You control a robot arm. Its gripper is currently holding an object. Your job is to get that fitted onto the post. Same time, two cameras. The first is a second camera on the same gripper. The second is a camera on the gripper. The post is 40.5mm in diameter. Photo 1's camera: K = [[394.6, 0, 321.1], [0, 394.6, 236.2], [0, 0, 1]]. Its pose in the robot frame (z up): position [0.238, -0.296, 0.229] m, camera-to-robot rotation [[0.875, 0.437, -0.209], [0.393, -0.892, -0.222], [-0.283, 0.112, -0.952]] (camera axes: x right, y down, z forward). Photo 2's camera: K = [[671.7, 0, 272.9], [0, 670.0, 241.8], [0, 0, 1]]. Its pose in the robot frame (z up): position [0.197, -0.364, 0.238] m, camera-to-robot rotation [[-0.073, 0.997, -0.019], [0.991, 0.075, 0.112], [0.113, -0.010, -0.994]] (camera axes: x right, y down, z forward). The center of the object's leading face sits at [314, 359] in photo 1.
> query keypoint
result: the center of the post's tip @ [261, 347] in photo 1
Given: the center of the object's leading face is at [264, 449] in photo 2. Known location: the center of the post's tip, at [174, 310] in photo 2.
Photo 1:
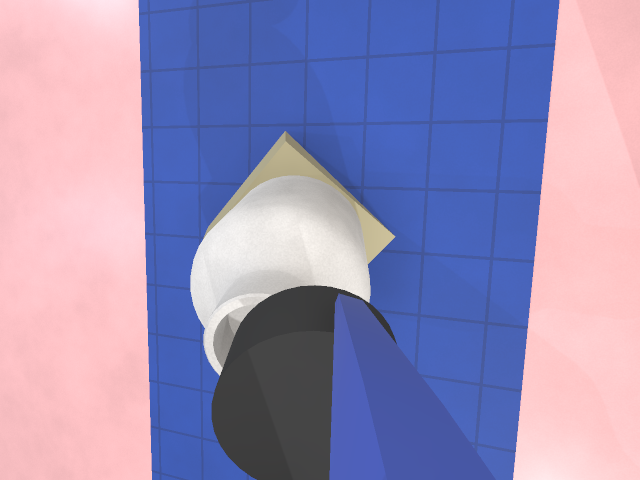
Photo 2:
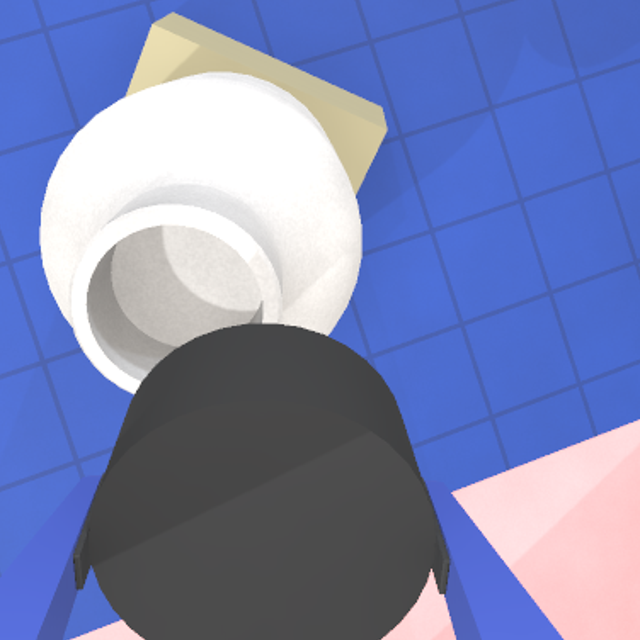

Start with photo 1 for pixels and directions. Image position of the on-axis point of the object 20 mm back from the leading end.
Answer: [313, 413]
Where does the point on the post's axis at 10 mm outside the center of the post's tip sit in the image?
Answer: [255, 366]
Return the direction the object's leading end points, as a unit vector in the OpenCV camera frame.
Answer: [0.00, -0.33, 0.95]
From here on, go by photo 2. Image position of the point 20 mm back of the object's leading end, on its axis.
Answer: [262, 541]
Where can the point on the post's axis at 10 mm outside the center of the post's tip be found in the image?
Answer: [165, 331]
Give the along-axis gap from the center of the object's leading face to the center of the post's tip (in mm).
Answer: 22 mm
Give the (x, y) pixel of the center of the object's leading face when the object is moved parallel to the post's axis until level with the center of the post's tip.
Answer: [267, 384]
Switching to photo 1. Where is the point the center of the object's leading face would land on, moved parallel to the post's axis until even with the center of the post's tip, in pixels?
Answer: [319, 318]
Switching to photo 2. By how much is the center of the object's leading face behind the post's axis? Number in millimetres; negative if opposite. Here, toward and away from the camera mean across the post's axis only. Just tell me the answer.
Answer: 12
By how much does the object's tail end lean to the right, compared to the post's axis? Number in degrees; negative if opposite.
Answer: 1.4
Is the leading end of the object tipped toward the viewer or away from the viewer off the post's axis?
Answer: toward
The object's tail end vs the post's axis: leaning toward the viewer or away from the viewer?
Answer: away
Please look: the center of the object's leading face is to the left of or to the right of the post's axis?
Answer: right
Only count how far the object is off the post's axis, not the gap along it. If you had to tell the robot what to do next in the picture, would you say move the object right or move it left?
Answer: I'd say move it left.
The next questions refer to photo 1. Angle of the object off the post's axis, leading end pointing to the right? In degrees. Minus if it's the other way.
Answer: -2.9
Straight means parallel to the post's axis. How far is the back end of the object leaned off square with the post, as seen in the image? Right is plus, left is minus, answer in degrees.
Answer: 2.9°
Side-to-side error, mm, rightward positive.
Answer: 17 mm
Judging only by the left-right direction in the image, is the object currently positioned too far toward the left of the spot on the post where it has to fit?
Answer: No
